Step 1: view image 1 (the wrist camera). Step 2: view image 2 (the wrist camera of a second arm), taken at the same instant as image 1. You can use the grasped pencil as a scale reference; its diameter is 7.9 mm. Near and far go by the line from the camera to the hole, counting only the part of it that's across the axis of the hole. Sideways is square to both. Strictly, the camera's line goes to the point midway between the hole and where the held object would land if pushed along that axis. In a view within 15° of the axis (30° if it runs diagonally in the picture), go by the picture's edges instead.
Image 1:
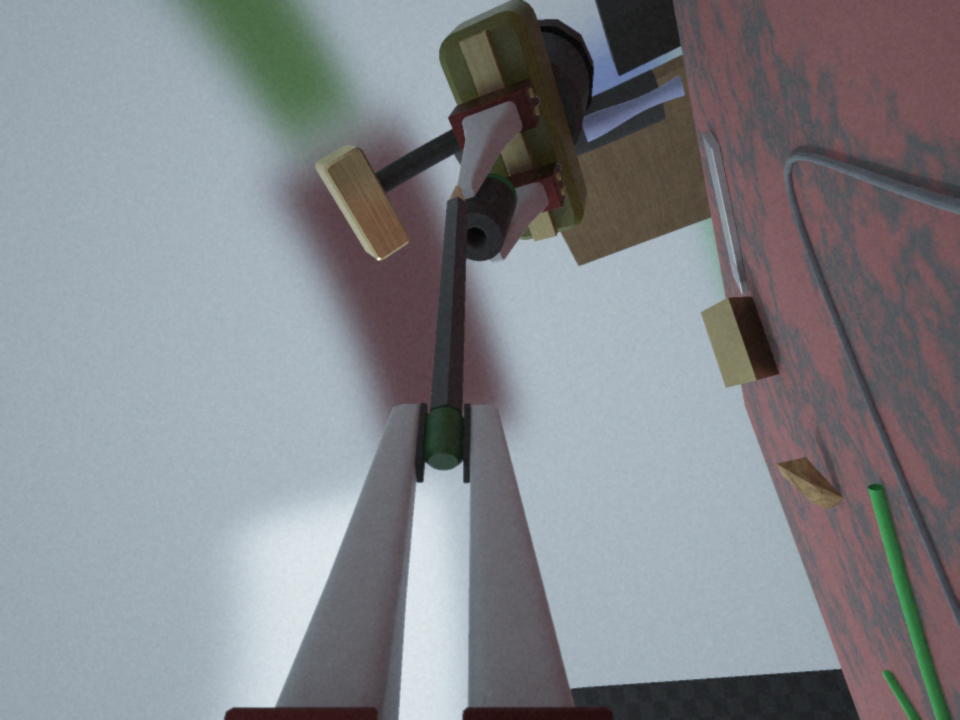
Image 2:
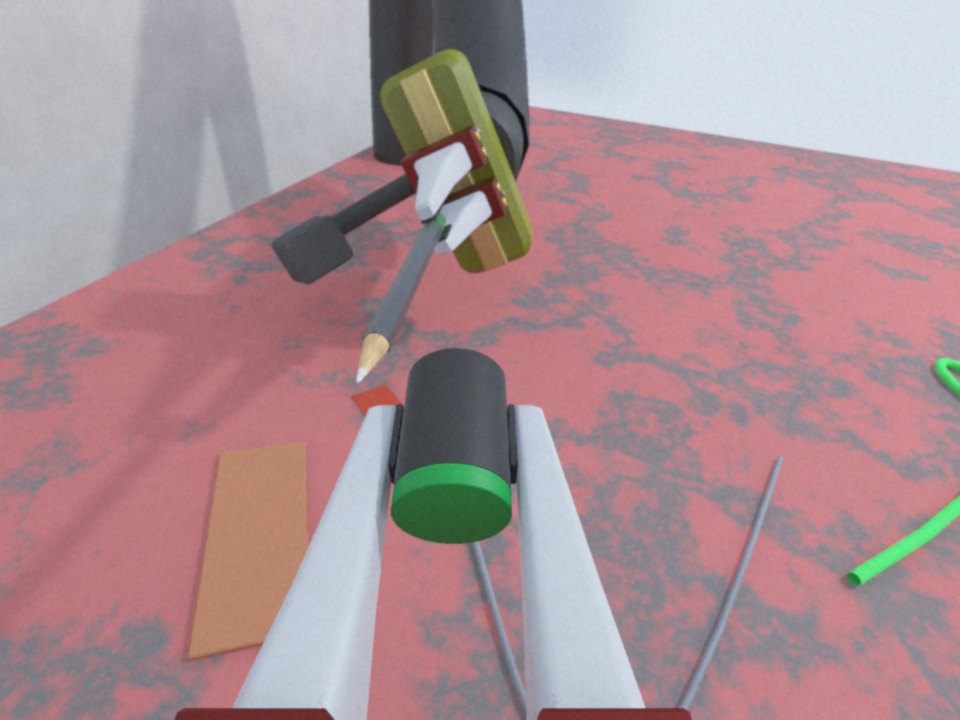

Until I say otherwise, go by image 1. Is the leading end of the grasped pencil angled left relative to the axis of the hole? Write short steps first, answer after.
Leading end at (458, 183)
50 mm back along its center line: (453, 264)
If it were straight, that would be at (416, 260)
The difference has a component of 35.8 px right
At about 3.51 px/mm, that's 35.8 / 3.51 = 10.2 mm
Its back end leans asin(10.2 / 50) = 12° that way, so its leading end points left
Answer: Yes
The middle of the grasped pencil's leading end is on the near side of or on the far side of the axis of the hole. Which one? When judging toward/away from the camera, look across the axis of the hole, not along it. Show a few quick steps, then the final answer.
Image 1: leading end at (458, 183), hole at (475, 237)
Image 2: leading end at (357, 381), hole at (457, 382)
Let g be the gap along the axis, d the offset away from image 1's camera, and s the offset to the right in image 1
s ≈ -14.4 mm
In image 1 it looks -14.8 mm out along the axis: 0.55 g + 0.83 d + 0.05 s = -14.8
In image 2 it looks -23.8 mm across the axis (right is positive): 0.64 d + 0.77 s = -23.8
Solving: g = 4.4 mm, d = -19.9 mm
Answer: Near side
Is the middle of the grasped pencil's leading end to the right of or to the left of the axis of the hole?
Left
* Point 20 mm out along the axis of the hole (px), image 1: (463, 266)
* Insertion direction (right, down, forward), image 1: [0.21, -0.68, 0.70]
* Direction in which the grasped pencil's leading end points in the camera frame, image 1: [0.00, -0.71, 0.71]
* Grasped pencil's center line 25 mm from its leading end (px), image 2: (383, 329)
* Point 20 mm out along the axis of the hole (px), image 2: (459, 324)
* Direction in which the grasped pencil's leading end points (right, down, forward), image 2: [-0.09, 0.55, -0.83]
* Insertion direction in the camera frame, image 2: [0.00, 0.71, -0.71]
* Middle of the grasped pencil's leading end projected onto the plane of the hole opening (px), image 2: (354, 395)
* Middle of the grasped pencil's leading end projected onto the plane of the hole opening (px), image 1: (461, 177)
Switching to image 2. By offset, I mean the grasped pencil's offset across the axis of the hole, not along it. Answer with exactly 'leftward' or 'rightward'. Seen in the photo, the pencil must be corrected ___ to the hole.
rightward
